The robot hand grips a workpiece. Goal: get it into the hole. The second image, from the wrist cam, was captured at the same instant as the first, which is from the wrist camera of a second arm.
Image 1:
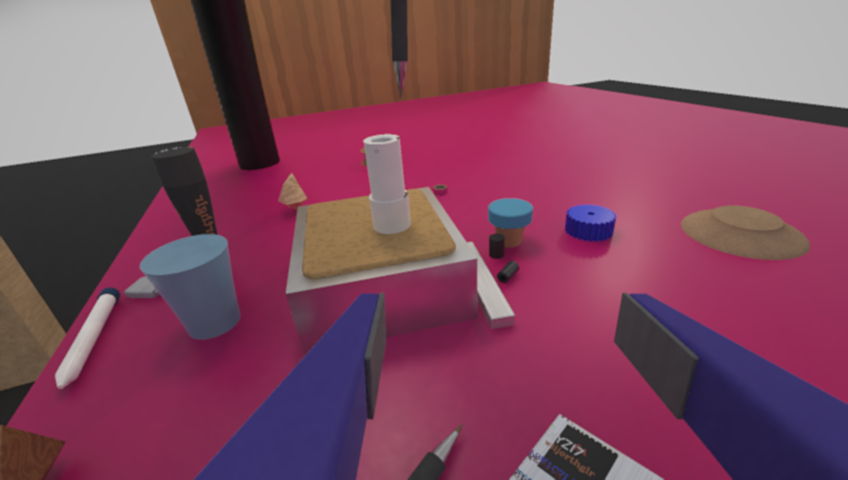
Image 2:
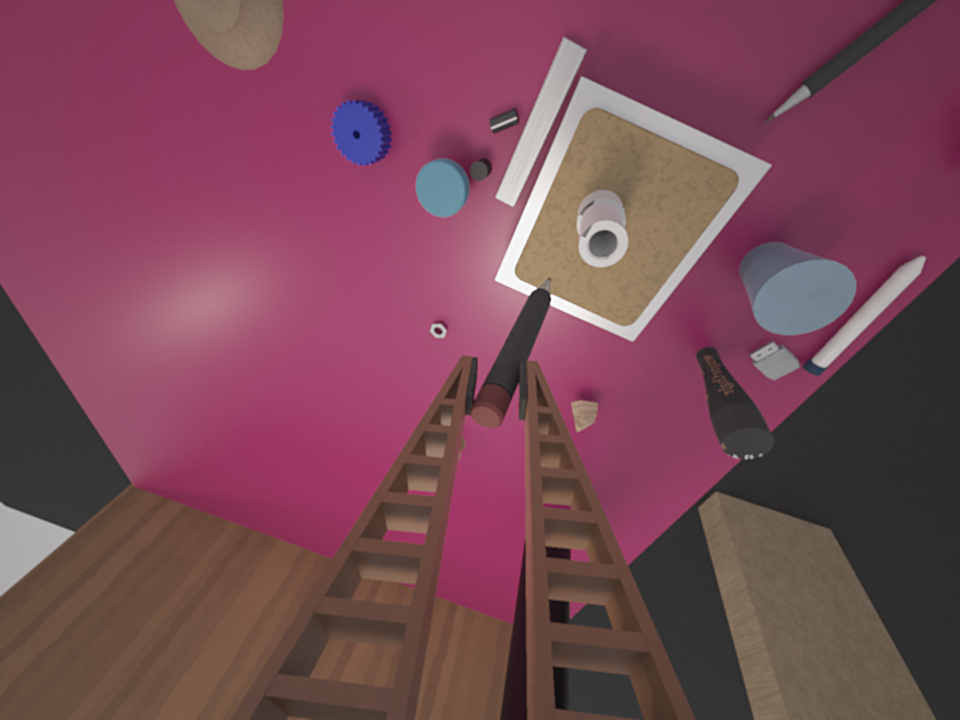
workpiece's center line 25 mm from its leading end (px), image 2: (539, 300)
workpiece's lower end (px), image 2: (549, 278)
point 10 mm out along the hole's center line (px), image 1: (379, 124)
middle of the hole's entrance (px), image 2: (603, 244)
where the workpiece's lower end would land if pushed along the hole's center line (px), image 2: (553, 262)
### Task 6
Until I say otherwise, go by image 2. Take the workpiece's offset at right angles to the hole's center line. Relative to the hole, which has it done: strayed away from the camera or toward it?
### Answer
away
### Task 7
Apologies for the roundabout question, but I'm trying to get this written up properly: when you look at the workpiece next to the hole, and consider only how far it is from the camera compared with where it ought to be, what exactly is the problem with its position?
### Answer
It's too far from the camera
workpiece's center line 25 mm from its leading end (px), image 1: (400, 59)
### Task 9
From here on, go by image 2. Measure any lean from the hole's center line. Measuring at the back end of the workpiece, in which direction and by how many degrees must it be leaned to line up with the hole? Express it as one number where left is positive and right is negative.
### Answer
-6°
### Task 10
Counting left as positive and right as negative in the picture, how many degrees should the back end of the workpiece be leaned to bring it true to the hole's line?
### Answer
-6°
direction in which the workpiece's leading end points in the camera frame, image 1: [0.00, 0.91, 0.41]
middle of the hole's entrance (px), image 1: (381, 139)
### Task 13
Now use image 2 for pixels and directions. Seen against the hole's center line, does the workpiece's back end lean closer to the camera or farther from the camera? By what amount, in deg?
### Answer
1 degree farther
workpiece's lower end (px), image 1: (400, 97)
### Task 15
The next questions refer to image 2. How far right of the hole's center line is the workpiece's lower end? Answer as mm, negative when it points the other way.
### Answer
-25.8
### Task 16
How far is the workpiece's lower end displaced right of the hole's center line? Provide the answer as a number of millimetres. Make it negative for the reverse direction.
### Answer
-25.8
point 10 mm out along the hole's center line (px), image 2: (603, 251)
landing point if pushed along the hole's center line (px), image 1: (404, 129)
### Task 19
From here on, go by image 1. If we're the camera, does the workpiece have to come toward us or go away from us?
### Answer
toward us
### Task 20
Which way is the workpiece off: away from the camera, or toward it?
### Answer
away
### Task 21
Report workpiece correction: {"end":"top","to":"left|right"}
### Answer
{"end":"top","to":"left"}
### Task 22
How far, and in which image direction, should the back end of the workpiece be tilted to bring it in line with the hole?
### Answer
5° to the left
